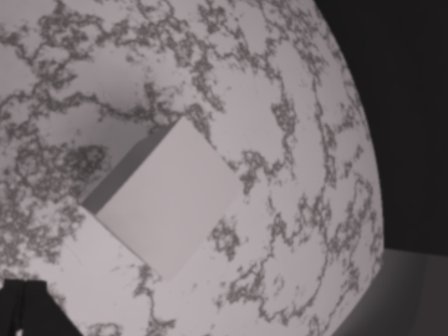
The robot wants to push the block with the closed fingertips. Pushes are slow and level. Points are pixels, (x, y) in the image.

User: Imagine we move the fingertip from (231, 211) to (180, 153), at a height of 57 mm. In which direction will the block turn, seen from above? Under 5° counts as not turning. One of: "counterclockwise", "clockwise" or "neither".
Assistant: counterclockwise
